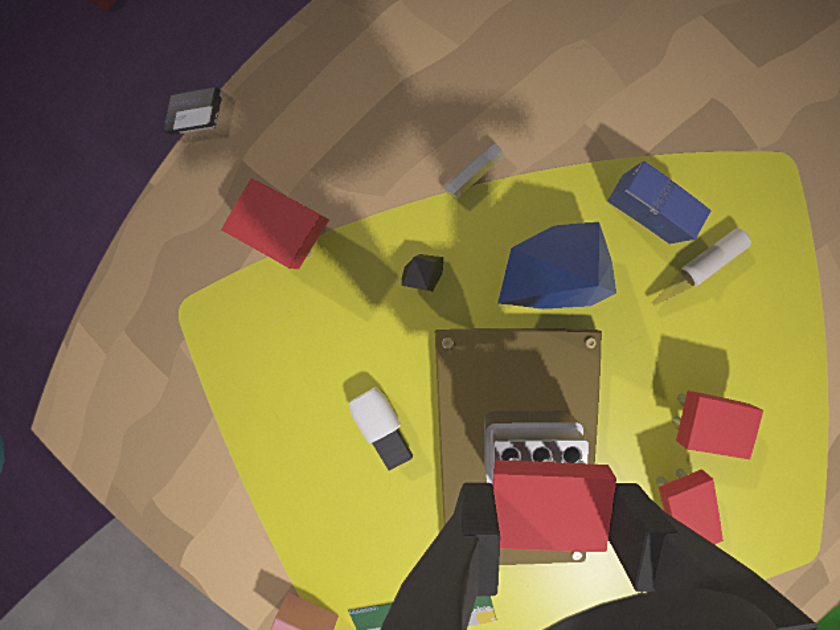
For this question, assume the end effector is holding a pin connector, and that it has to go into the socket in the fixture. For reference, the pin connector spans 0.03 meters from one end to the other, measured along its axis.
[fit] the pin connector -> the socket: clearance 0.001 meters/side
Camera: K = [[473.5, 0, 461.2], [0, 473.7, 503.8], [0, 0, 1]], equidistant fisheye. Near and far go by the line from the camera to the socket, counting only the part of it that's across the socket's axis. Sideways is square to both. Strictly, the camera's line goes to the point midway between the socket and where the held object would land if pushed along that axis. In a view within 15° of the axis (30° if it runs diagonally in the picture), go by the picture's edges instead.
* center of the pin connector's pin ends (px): [546, 480]
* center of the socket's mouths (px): [541, 471]
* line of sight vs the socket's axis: 22.9°
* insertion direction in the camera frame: [0.00, -0.42, 0.91]
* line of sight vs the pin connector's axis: 20.3°
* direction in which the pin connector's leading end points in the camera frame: [0.10, -0.39, 0.92]
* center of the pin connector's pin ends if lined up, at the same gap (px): [546, 483]
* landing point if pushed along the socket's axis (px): [541, 468]
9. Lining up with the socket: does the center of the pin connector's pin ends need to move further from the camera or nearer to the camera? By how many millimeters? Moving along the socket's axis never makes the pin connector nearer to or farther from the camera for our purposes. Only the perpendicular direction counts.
0.8 mm further
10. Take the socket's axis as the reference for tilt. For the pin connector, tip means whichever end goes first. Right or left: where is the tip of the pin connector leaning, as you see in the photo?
right
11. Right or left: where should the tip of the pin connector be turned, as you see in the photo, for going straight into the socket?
left
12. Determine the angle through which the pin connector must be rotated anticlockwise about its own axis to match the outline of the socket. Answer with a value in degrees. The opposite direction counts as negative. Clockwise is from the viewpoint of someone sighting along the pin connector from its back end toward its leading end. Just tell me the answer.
+1.6
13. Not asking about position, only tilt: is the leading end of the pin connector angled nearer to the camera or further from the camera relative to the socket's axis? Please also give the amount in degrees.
4.3° further
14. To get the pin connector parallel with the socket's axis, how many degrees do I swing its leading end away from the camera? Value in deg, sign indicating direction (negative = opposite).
-4.3
